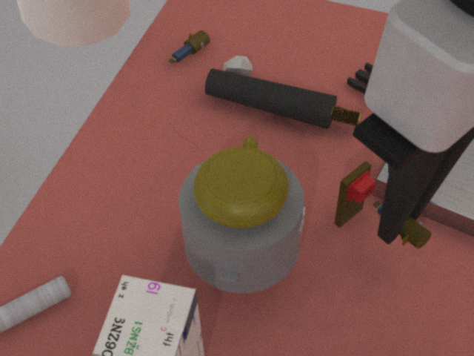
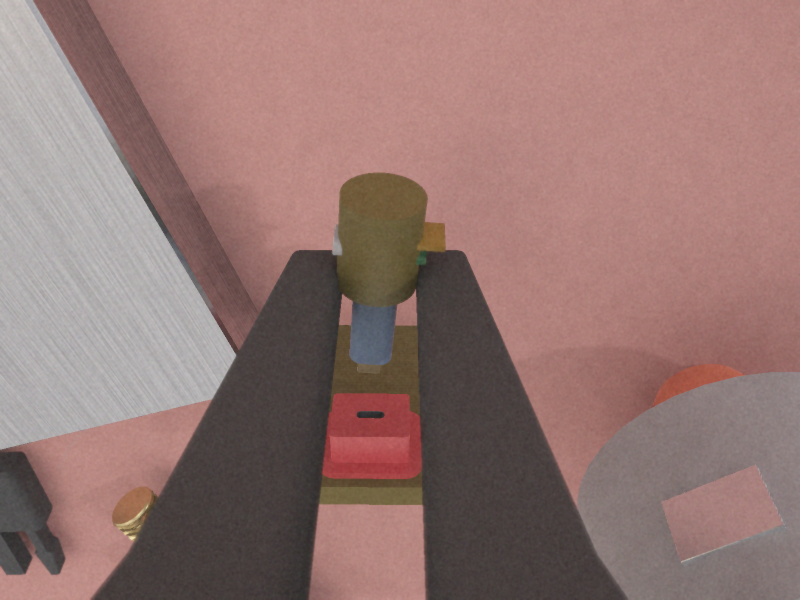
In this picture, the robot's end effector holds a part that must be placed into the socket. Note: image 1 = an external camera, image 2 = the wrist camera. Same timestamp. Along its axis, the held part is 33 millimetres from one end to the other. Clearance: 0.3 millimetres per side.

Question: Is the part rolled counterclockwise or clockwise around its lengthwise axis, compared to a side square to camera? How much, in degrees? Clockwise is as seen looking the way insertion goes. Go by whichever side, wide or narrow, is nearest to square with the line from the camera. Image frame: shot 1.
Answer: Can't tell exactly from this view: somewhere between 67° clockwise and 1° clockwise. I'd look again from closer, or from another side.
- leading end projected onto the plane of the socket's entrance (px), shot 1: (367, 196)

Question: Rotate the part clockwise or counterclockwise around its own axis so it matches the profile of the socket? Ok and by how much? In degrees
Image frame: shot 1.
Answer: 0°
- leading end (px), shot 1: (375, 203)
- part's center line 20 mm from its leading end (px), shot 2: (377, 272)

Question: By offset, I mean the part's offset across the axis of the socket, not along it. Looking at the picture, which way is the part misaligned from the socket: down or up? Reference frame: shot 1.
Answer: Down

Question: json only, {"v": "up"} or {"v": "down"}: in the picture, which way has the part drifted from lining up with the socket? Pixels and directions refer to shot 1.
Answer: {"v": "down"}

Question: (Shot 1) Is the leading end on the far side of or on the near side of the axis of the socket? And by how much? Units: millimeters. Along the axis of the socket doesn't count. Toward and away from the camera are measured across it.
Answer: far side, 3 mm
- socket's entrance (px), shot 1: (367, 192)
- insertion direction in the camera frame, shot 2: [0.00, 0.80, 0.61]
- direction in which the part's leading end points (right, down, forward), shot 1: [-0.61, -0.53, 0.59]
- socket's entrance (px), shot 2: (370, 414)
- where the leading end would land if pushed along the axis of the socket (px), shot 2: (369, 396)

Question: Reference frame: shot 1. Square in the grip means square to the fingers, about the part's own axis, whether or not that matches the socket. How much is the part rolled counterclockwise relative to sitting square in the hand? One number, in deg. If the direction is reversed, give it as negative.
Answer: -1
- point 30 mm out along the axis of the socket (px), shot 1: (414, 227)

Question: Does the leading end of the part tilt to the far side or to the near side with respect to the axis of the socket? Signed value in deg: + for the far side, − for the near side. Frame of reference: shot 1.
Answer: 8

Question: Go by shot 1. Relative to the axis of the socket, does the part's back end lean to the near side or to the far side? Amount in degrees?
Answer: near side, 8°
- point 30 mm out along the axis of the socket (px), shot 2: (366, 248)
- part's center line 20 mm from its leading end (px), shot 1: (404, 225)
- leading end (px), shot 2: (369, 371)

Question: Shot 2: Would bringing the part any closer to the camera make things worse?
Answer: No

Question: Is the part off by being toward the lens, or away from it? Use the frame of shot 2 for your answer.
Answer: Away from the lens, 4 mm.

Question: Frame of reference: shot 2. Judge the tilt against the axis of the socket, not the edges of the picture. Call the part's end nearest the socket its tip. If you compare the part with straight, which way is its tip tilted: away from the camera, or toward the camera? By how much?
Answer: Away from the camera, 7 degrees

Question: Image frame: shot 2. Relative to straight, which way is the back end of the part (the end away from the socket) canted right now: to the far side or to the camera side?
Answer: Camera side
